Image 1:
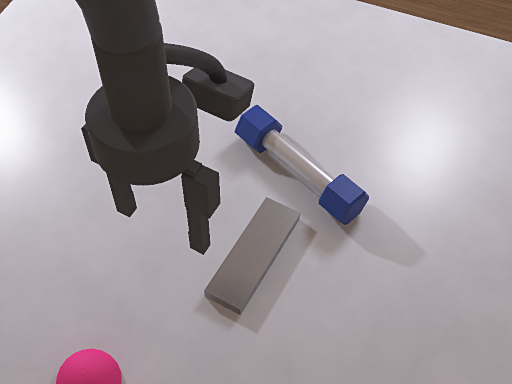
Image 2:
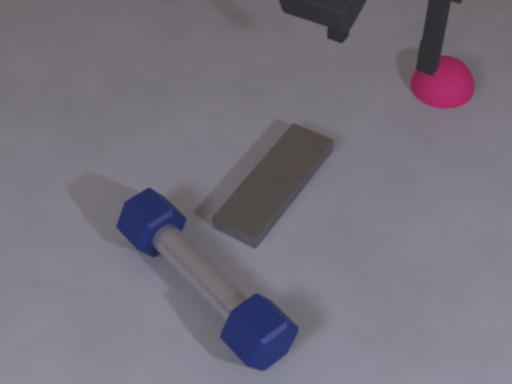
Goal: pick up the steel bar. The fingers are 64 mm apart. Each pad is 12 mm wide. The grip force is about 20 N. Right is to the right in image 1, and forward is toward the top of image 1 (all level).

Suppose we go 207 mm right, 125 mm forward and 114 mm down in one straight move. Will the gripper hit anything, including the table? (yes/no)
yes
